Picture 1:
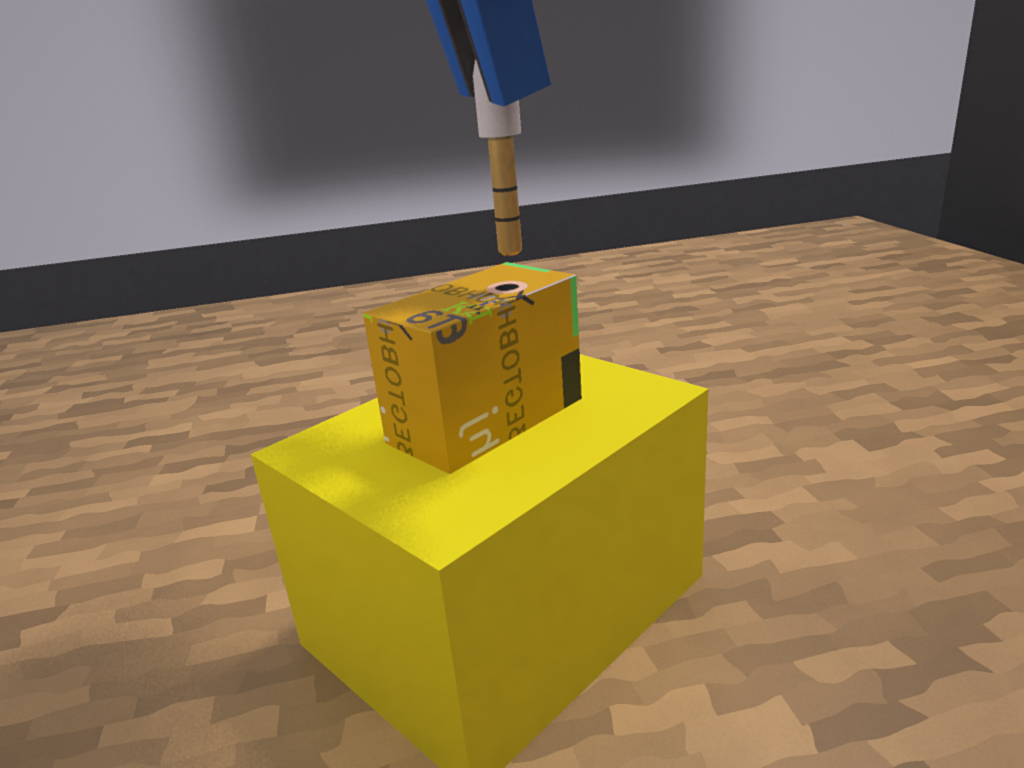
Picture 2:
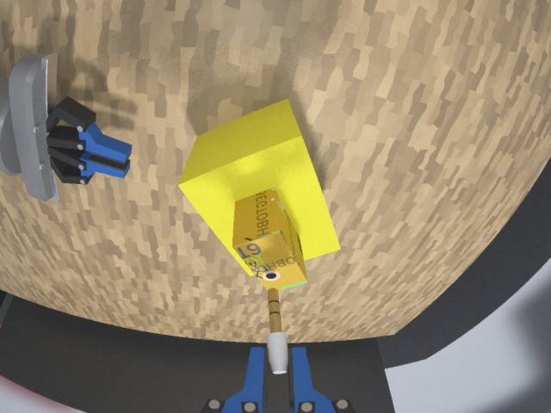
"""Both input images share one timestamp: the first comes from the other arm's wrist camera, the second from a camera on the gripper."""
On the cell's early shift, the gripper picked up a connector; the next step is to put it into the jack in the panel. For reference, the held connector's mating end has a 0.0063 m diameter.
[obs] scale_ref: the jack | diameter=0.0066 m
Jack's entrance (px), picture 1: [507, 287]
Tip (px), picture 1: [510, 253]
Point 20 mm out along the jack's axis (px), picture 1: [500, 212]
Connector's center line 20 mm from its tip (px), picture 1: [503, 175]
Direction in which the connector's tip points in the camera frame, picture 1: [0.09, 0.91, 0.42]
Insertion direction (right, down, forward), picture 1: [0.08, 0.91, 0.41]
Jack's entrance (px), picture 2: [271, 275]
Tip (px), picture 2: [272, 289]
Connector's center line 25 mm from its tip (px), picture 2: [275, 327]
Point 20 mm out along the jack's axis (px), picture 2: [273, 304]
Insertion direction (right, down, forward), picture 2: [-0.08, -0.64, 0.76]
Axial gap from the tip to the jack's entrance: 9 mm
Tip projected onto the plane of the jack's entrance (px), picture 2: [271, 277]
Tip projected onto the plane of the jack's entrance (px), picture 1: [513, 285]

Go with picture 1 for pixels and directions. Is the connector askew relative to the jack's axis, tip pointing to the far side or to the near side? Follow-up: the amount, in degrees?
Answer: 0.1° to the far side

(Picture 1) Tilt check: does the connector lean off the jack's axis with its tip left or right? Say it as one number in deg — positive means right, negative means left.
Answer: +0.3
